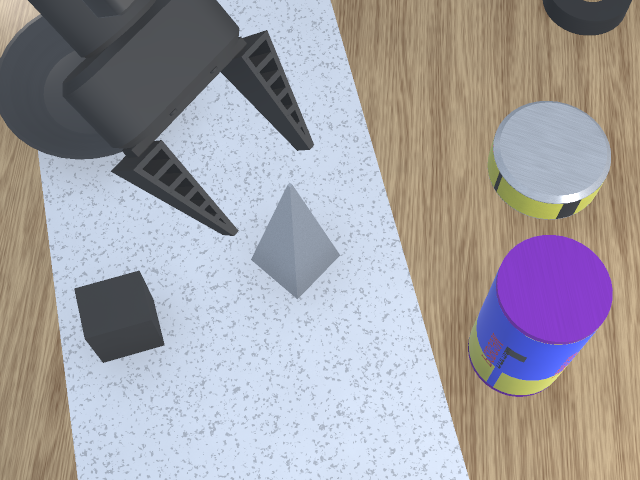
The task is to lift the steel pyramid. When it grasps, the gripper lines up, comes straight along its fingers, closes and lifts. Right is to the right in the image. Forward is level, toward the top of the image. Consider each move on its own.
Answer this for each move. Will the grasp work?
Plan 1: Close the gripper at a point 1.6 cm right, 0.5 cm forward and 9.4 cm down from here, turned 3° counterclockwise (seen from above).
Yes
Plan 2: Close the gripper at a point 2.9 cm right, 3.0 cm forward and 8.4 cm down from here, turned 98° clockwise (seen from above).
No
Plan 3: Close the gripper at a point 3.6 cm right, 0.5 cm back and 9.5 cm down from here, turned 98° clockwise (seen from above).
No
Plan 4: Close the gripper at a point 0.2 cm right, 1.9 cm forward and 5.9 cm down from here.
No
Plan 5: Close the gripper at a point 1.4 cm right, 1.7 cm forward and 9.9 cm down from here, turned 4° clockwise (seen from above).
Yes
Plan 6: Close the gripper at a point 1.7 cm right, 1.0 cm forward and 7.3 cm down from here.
Yes
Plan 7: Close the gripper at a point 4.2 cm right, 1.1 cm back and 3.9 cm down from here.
Yes
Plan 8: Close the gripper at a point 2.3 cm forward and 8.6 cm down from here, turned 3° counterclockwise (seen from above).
No
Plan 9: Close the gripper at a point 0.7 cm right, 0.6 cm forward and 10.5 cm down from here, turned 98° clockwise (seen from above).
Yes
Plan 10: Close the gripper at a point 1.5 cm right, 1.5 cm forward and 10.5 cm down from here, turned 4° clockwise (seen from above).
Yes
